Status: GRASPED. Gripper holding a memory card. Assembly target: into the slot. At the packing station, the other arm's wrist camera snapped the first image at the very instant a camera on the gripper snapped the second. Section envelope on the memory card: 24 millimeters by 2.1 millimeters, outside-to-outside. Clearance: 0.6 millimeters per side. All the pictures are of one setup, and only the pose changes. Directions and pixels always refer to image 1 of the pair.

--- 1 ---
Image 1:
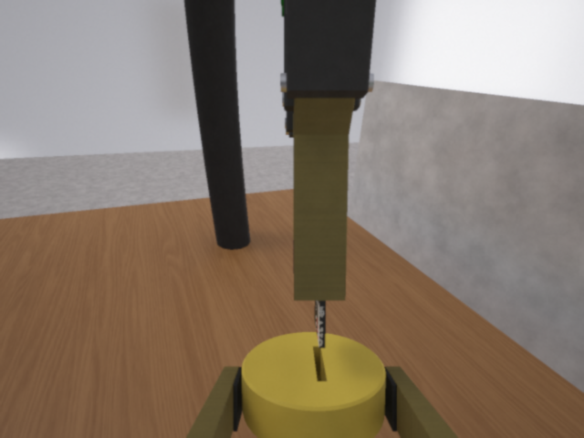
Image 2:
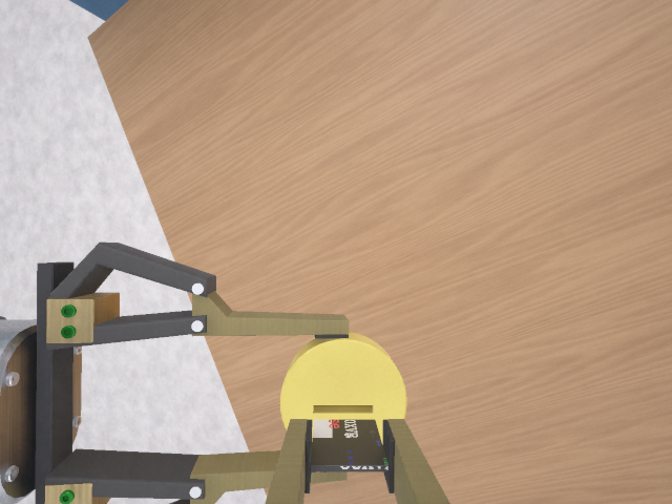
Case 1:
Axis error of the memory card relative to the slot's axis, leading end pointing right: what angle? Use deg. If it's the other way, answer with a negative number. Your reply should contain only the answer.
0

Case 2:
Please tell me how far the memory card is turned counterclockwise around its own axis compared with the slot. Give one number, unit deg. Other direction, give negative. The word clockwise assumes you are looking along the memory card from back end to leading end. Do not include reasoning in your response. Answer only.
0

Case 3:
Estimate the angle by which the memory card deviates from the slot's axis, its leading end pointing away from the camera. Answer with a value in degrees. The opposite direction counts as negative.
0

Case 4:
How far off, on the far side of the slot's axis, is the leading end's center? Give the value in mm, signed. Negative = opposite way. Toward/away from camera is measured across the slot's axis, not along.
0

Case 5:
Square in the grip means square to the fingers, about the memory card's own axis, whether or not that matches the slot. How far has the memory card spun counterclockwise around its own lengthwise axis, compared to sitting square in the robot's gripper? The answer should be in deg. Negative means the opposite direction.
0
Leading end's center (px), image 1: [319, 333]

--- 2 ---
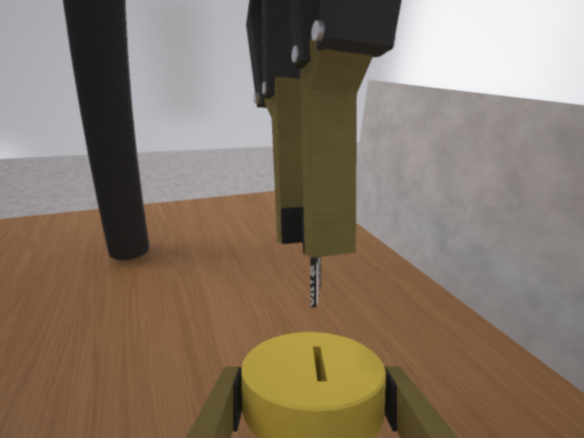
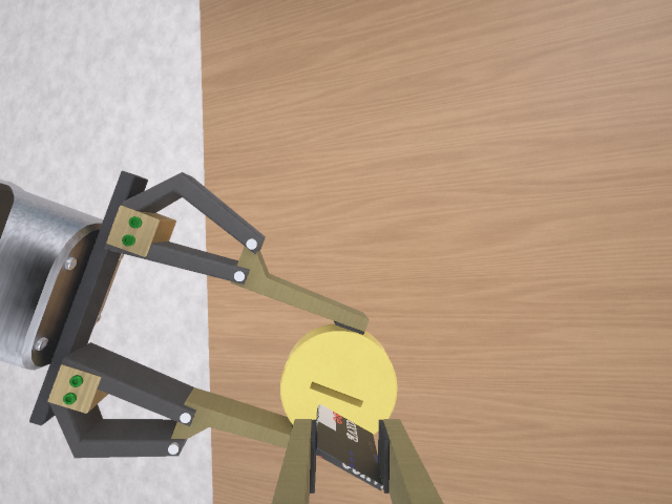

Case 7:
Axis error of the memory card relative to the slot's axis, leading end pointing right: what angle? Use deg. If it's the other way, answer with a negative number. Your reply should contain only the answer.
1

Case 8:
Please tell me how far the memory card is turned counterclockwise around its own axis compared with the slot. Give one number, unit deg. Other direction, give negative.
-9

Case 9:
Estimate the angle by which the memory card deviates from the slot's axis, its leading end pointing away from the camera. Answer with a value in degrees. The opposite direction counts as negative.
0

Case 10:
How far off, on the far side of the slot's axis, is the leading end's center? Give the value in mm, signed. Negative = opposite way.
3

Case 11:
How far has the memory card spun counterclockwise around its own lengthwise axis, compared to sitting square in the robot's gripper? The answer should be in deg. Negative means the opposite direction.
-29
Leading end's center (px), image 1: [316, 296]

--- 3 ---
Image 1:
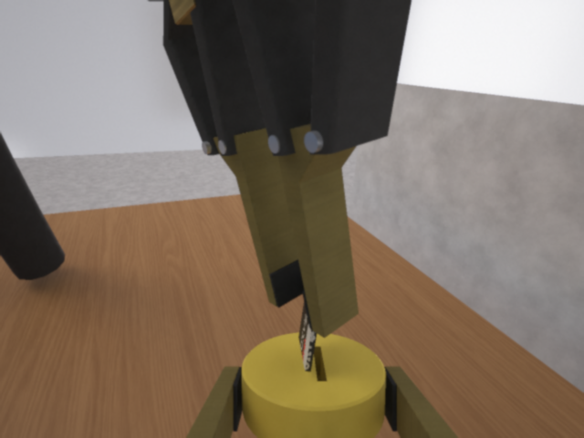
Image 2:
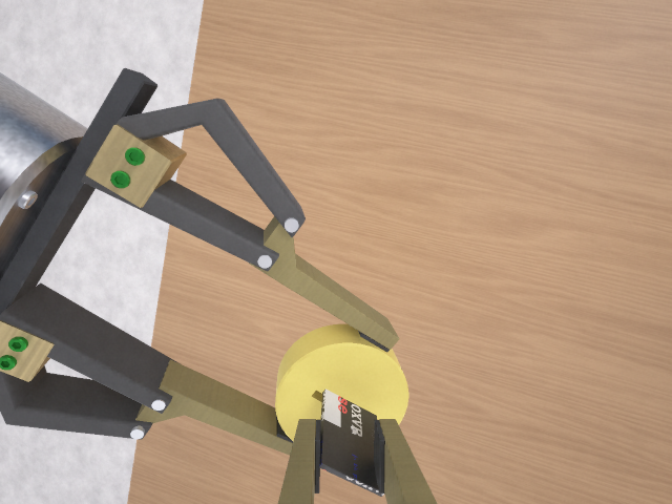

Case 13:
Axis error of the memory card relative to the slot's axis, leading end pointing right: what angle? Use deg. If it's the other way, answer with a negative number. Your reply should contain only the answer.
-8

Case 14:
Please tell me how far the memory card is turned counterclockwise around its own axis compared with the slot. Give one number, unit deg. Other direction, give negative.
4

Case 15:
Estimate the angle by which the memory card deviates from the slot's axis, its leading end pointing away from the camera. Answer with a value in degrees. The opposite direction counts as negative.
1

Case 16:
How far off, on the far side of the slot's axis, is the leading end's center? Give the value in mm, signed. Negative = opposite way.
0

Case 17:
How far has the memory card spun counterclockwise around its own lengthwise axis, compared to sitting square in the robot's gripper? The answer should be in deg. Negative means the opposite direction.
-32
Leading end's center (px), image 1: [304, 353]

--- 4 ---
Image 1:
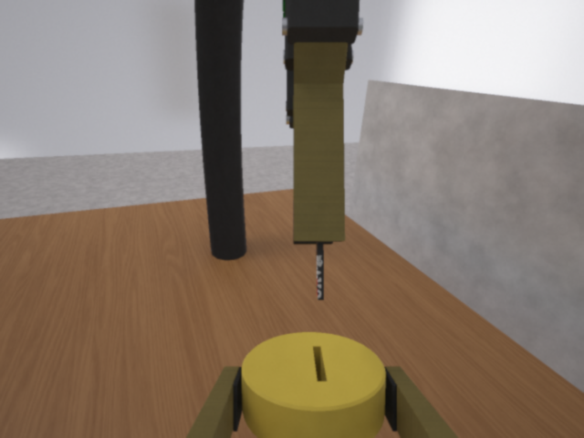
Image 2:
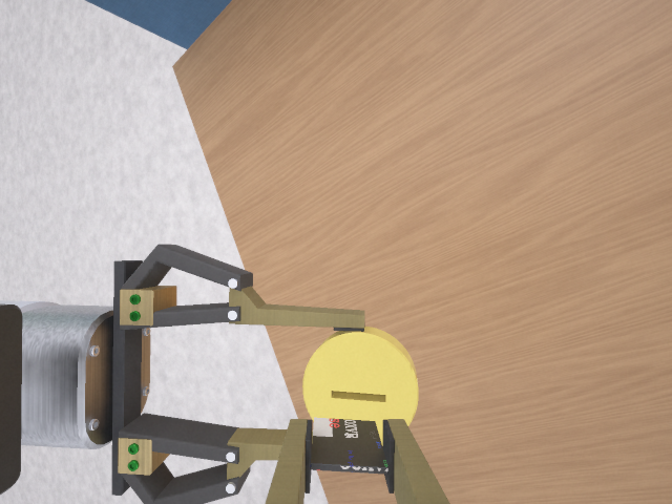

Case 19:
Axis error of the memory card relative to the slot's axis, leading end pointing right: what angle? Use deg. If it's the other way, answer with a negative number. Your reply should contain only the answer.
1

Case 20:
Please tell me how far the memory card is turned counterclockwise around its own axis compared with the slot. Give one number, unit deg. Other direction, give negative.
-3

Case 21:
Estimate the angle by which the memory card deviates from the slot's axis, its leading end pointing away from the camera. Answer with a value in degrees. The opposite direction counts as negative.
-11

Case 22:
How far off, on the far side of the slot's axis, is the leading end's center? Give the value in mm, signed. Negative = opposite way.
-2

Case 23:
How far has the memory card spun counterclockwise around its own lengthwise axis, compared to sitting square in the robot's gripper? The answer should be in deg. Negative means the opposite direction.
-3
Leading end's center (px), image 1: [320, 295]

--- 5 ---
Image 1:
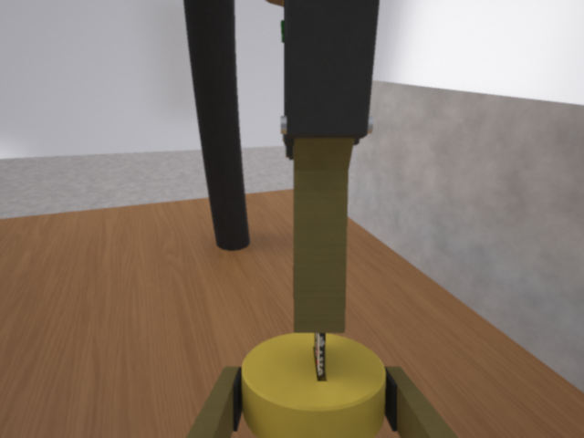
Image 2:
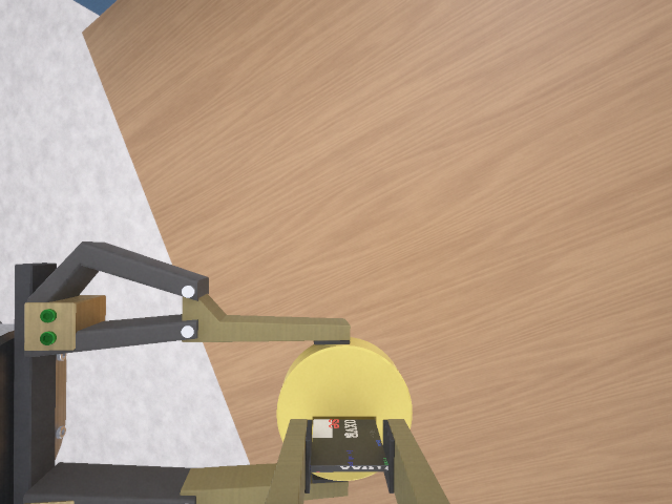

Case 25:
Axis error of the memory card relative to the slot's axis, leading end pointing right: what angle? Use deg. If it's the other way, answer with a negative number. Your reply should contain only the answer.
0

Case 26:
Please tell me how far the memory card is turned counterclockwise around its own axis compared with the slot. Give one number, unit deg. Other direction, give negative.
0

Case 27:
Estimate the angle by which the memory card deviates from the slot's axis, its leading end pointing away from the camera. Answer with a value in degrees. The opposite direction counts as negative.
0

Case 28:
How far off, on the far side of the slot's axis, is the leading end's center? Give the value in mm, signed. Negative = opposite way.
0

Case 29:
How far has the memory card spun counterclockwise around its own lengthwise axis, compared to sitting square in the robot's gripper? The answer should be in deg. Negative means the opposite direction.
0
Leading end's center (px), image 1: [319, 359]
